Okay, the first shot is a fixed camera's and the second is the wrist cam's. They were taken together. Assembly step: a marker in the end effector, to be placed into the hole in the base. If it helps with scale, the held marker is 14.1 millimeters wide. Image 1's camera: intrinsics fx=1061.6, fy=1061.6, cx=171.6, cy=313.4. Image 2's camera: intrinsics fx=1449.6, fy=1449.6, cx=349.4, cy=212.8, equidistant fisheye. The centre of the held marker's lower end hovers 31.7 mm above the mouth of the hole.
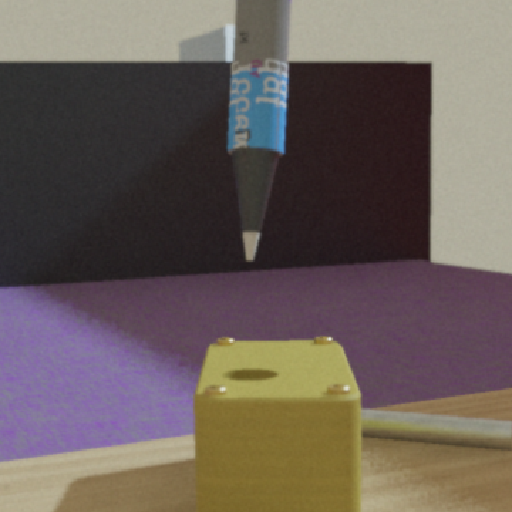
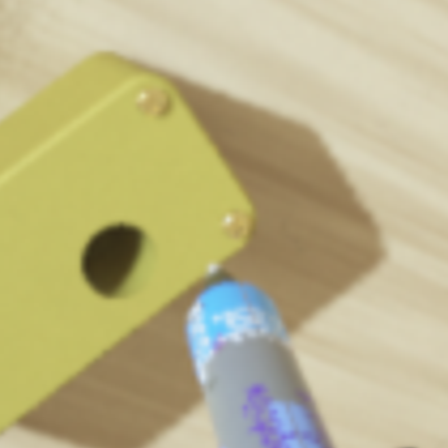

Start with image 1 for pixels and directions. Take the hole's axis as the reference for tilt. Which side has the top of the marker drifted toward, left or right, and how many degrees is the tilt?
Right, 4.0°

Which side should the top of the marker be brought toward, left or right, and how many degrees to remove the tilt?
Left, 4.0°

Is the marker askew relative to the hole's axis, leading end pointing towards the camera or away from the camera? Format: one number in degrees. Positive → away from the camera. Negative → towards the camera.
-11.2

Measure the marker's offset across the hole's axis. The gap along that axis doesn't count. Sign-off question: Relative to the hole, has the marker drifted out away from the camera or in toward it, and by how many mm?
In toward the camera, 11 mm

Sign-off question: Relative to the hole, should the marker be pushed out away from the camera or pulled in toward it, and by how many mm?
Out away from the camera, 11 mm

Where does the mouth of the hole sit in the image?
(250, 374)

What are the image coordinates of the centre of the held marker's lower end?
(249, 260)

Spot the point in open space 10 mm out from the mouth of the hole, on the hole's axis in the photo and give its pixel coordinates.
(249, 337)

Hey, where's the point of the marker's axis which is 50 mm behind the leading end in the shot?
(260, 63)

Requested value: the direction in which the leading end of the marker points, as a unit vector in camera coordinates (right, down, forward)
[-0.06, 1.00, -0.04]

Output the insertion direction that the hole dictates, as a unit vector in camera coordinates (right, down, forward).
[0.03, 0.99, 0.15]

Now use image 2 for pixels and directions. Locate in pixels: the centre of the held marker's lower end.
(214, 267)

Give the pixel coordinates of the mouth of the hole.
(119, 261)

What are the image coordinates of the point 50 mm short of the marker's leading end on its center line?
(253, 385)

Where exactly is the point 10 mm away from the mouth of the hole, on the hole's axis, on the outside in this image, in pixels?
(132, 275)

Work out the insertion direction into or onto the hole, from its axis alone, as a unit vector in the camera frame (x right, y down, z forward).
[-0.39, -0.23, 0.89]

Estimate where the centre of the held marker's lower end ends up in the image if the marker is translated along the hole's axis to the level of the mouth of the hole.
(163, 223)

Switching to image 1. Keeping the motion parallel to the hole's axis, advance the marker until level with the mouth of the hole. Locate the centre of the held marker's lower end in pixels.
(252, 383)

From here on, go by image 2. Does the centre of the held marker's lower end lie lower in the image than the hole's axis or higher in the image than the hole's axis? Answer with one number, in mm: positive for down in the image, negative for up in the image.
-6

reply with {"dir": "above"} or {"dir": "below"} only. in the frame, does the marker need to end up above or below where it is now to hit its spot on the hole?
{"dir": "below"}
